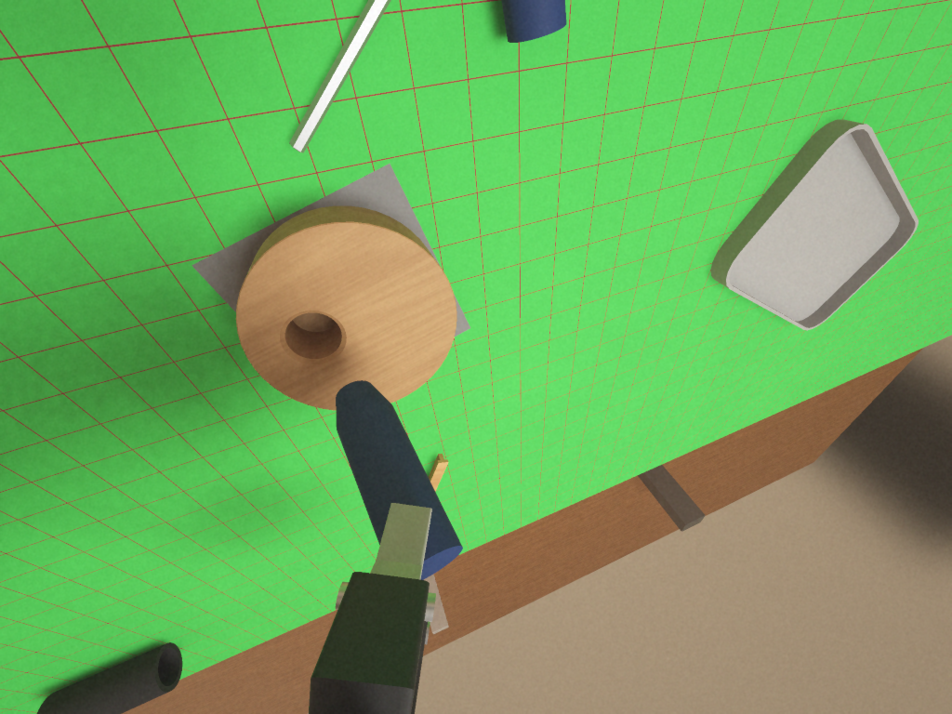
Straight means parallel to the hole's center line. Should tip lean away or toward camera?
away
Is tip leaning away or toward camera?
toward
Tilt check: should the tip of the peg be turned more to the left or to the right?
right
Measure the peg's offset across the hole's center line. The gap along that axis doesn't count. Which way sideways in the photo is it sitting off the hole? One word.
right
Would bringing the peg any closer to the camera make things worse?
No
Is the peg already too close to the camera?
No
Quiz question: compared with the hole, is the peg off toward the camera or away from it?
Away from it
